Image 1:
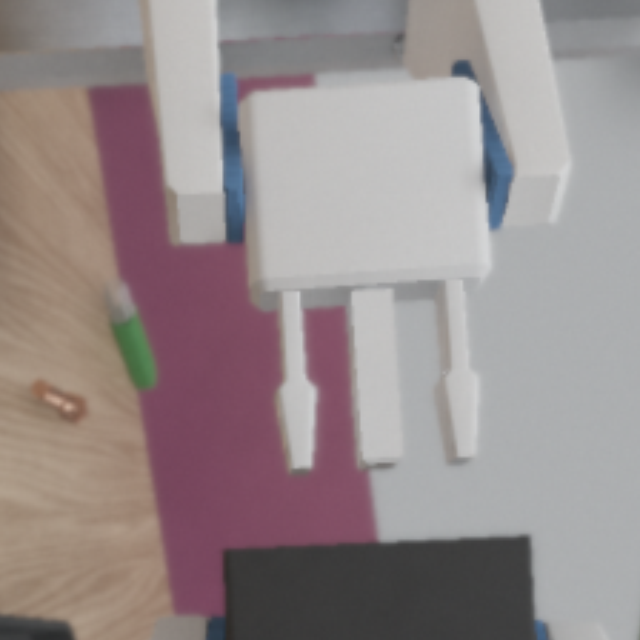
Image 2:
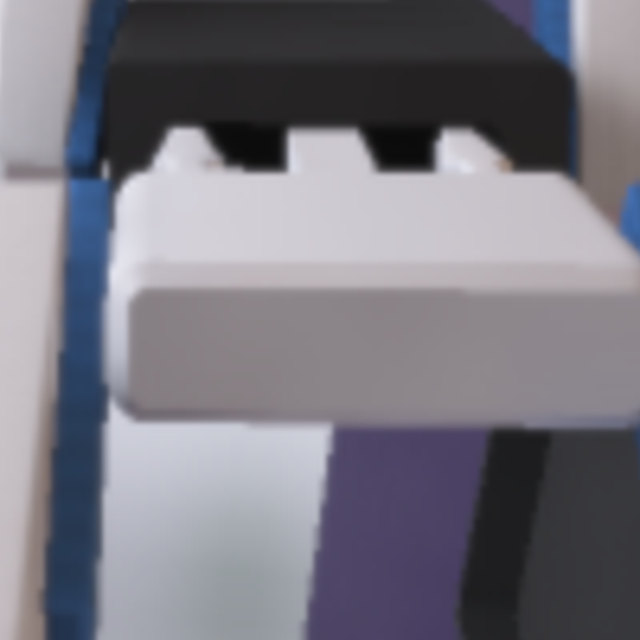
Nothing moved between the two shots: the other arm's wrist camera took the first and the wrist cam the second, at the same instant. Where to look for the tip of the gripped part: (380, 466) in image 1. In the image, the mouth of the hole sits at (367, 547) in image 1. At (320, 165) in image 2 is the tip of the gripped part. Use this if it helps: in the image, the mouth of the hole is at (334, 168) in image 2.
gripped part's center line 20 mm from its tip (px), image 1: (367, 288)
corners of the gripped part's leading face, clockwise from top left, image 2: (169, 128), (474, 129), (471, 203), (169, 201)
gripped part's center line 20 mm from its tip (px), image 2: (347, 239)
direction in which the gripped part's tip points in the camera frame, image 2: [0.05, -0.22, 0.97]
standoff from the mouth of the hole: 9 mm
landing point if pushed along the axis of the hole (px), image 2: (313, 141)
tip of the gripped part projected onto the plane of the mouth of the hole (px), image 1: (383, 545)

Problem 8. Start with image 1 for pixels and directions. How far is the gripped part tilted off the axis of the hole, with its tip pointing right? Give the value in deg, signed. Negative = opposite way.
1

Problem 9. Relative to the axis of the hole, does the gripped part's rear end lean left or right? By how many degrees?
1 degree left

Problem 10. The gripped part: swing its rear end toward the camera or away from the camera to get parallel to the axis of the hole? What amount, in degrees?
1 degree toward

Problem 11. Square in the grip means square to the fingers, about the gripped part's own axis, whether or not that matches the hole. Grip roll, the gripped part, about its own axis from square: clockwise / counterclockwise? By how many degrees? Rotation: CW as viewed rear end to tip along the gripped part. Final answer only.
0 degrees

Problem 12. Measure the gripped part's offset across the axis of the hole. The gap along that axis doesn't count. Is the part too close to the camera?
Yes.

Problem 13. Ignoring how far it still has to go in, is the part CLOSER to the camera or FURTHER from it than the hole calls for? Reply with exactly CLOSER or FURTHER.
CLOSER

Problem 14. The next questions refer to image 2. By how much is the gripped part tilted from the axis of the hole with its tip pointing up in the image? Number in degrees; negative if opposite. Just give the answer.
1

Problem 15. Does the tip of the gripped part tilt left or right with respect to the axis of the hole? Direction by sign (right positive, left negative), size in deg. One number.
-1
